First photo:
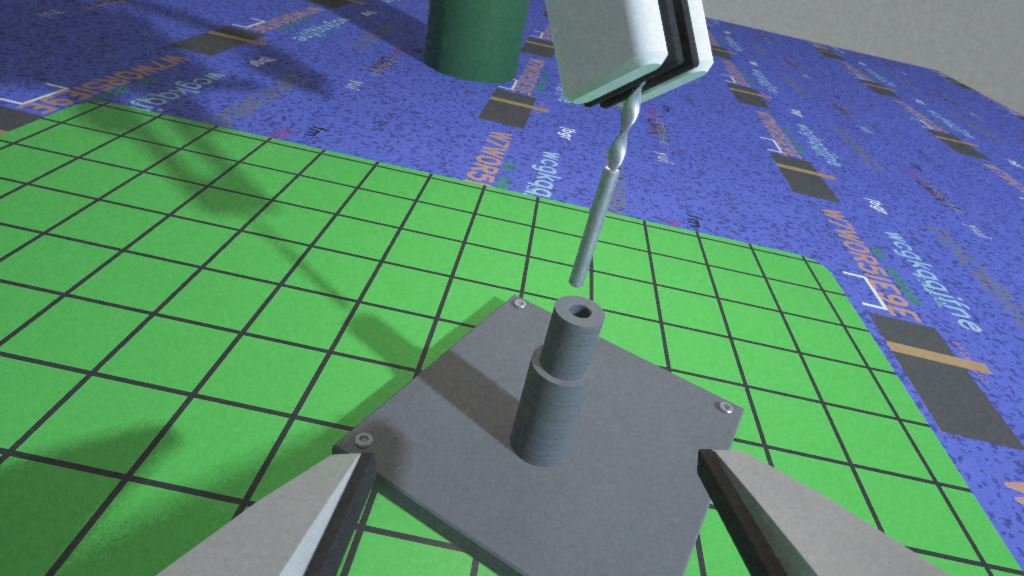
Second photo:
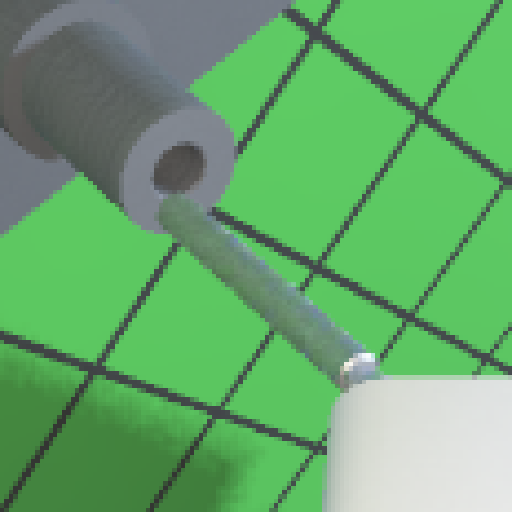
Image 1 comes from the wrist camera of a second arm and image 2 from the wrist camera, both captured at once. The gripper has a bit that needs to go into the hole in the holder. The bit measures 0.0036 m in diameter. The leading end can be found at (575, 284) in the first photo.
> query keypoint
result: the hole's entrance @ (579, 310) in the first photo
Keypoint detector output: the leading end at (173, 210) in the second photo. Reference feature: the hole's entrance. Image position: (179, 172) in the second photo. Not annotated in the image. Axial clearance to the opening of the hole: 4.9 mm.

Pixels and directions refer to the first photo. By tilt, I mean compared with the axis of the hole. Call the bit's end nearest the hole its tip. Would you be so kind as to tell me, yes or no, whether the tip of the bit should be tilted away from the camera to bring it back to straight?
Yes
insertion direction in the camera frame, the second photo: [-0.64, -0.62, 0.45]
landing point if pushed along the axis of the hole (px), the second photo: (142, 182)

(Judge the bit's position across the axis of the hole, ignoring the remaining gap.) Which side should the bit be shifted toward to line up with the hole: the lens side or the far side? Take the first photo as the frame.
the lens side
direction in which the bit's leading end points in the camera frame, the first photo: [-0.23, 0.86, 0.46]
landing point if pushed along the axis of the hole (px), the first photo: (570, 301)
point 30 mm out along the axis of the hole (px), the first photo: (615, 195)

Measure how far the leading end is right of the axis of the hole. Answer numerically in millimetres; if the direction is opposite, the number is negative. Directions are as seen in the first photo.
-3

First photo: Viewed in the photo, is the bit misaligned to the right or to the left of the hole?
Left
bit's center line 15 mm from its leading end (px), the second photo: (265, 292)
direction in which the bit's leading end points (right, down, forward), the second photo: [-0.59, -0.58, 0.55]
